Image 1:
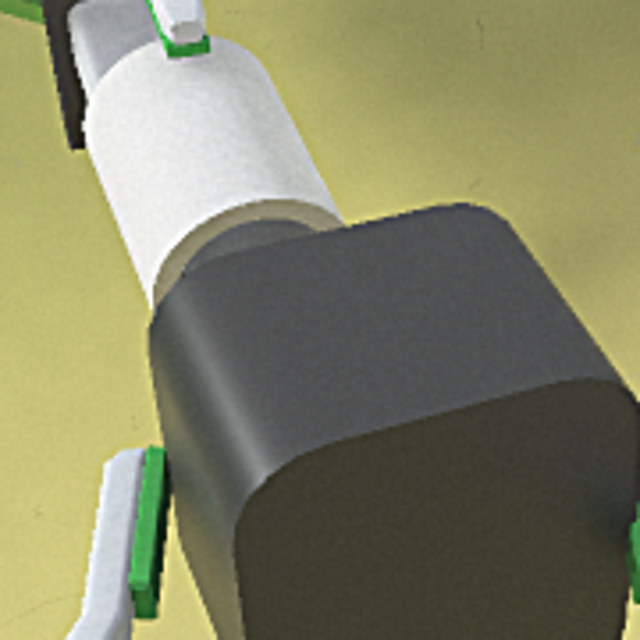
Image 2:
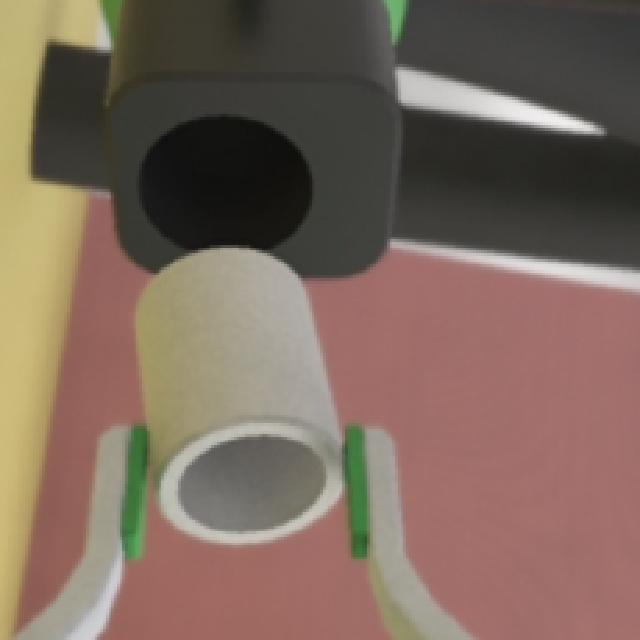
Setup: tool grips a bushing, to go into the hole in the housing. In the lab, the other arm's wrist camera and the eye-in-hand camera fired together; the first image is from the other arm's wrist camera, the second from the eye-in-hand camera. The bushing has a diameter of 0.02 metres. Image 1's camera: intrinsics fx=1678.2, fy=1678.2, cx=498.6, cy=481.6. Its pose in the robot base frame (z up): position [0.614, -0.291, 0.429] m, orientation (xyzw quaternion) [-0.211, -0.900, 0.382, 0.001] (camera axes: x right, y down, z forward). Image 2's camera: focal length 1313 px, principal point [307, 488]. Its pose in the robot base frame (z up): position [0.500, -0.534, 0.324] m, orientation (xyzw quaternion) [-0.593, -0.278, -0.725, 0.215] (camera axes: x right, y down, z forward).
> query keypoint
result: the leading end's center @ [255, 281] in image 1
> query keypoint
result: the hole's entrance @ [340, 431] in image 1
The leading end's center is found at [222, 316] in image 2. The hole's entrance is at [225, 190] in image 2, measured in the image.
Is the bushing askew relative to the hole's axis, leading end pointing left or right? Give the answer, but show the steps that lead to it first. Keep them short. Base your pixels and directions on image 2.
Leading end at [222, 316]
20 mm back along its center line: [244, 444]
If it were straight, that would be at [218, 445]
The difference has a component of 26.2 px right
At about 9.52 px/mm, that's 26.2 / 9.52 = 2.8 mm
Its rear end leans asin(2.8 / 20) = 8° that way, so its leading end points left
Answer: left
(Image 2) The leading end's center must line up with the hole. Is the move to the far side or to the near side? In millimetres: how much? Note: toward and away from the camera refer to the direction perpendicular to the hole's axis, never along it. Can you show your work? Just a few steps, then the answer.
Image 2: leading end at [222, 316], hole at [225, 190]
Image 1: leading end at [255, 281], hole at [340, 431]
Let g be the gap along the axis, d the offset away from image 2's camera, and s the offset to the right in image 2
s ≈ 0.0 mm
In image 2 it looks 14.2 mm out along the axis: 0.6 g + 0.8 d = 14.2
In image 1 it looks -0.4 mm across the axis (right is positive): -0.96 d + 0.26 s = -0.4
Solving: g = 23.1 mm, d = 0.4 mm
Answer: near side, 0.4 mm
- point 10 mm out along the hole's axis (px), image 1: [303, 361]
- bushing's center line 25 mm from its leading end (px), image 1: [181, 118]
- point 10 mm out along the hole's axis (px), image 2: [224, 241]
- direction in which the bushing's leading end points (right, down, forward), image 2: [-0.16, -0.75, 0.64]
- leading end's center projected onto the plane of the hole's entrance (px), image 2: [226, 193]
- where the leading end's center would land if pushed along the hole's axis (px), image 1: [335, 432]
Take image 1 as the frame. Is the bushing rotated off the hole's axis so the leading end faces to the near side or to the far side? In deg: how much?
far side, 8 degrees
